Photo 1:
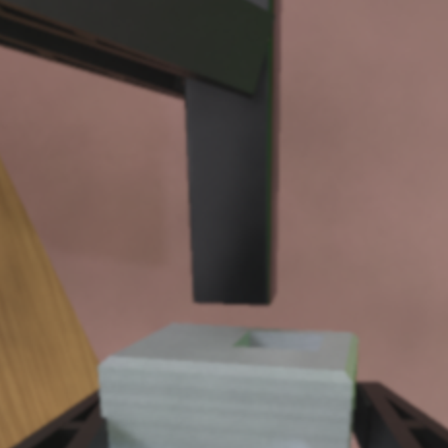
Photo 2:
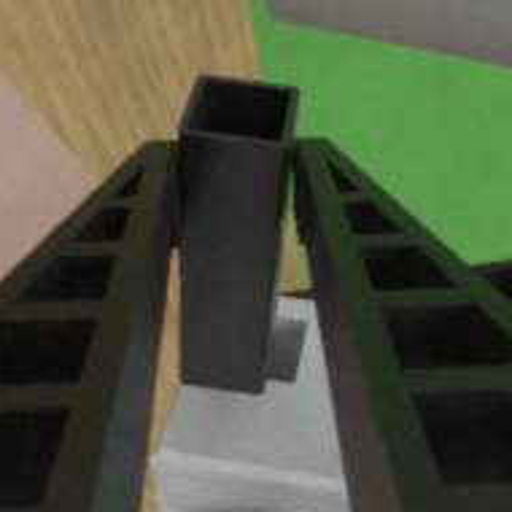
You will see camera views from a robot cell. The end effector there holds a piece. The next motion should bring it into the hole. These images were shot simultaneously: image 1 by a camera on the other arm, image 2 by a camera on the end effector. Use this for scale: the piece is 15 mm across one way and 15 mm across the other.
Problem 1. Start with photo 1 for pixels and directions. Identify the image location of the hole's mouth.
[280, 340]
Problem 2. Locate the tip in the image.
[236, 297]
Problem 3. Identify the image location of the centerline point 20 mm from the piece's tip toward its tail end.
[235, 189]
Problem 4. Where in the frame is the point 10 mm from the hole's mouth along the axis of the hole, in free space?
[282, 288]
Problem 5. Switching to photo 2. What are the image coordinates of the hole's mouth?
[261, 345]
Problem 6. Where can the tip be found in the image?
[228, 356]
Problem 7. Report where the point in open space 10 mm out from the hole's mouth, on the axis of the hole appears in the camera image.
[260, 310]
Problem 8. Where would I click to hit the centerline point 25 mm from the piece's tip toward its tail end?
[233, 257]
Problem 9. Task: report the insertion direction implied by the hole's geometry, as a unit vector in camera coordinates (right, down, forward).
[-0.03, 0.76, 0.66]
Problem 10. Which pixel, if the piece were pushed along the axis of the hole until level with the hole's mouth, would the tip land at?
[229, 382]
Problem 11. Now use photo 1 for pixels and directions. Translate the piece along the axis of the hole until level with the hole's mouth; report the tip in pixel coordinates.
[236, 333]
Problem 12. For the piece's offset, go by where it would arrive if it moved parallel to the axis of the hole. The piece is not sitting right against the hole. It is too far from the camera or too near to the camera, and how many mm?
Too far from the camera, by 5.7 mm.
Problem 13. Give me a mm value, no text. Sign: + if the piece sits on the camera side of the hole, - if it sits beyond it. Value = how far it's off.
-5.7
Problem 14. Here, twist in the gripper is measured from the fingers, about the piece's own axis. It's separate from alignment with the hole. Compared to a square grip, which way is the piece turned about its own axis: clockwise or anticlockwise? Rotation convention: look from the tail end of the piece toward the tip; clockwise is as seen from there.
clockwise
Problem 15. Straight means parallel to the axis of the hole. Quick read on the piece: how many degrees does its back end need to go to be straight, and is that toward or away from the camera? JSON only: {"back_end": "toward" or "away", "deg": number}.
{"back_end": "away", "deg": 4}
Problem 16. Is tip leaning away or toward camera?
away
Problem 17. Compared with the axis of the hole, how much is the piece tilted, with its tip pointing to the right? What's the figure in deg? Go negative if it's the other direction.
1
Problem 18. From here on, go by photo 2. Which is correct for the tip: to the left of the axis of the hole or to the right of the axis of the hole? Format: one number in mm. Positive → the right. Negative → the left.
-6.2
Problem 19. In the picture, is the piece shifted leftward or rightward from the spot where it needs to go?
It's shifted leftward.
